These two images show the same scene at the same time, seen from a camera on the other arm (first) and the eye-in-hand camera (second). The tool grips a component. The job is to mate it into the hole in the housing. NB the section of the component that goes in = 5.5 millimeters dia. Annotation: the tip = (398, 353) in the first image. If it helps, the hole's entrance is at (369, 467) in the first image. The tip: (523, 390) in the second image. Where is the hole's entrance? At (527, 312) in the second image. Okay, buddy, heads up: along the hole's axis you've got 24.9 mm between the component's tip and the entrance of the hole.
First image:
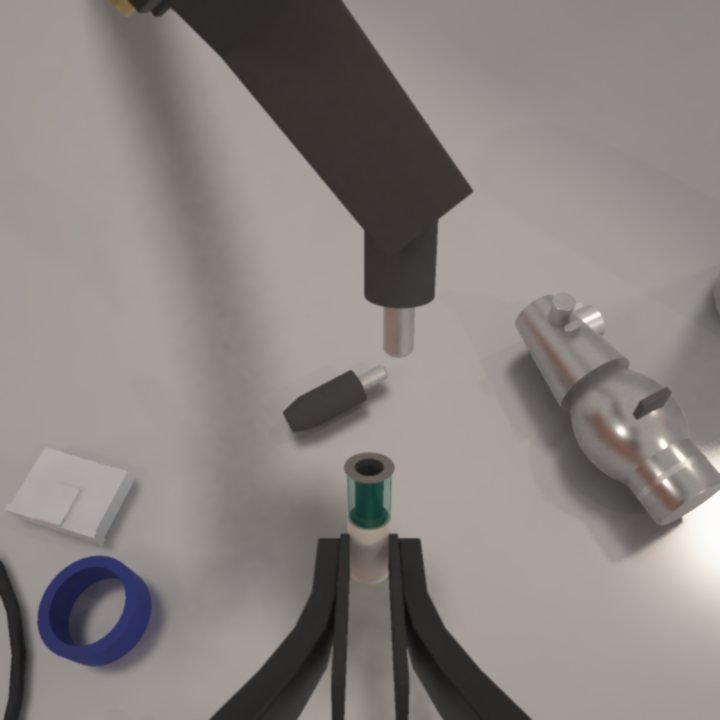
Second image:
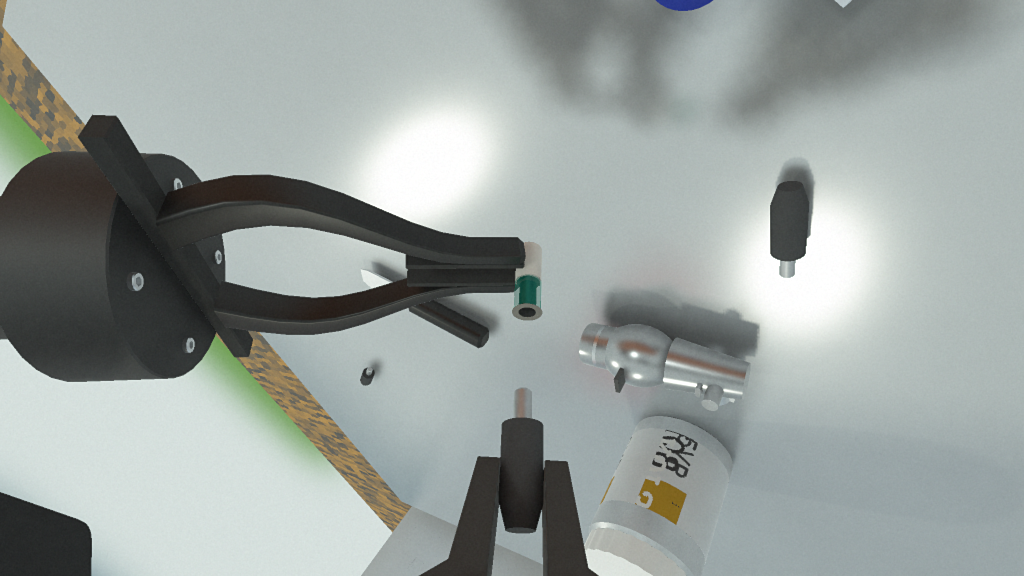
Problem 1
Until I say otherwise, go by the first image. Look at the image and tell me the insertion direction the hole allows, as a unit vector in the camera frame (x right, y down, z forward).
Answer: [0.00, 0.88, 0.47]
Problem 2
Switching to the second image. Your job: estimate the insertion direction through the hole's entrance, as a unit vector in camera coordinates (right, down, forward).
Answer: [0.05, -0.80, 0.59]
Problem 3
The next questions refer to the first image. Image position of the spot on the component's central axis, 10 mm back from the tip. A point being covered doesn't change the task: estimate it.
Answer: (399, 300)
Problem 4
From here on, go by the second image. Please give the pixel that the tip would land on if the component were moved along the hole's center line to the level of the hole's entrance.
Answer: (525, 320)
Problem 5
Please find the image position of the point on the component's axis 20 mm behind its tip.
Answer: (521, 456)
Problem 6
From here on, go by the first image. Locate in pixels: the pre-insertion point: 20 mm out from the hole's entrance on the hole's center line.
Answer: (369, 377)
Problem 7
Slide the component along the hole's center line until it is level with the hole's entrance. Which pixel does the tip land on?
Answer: (395, 466)
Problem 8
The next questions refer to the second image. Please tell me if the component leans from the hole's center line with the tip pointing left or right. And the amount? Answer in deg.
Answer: left, 1 degree
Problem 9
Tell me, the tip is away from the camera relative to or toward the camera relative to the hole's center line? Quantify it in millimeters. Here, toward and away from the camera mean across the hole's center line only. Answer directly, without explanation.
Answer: away, 5.1 mm
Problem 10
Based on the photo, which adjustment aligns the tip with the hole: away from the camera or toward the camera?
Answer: toward
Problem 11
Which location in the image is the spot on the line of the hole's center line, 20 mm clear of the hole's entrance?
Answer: (525, 367)
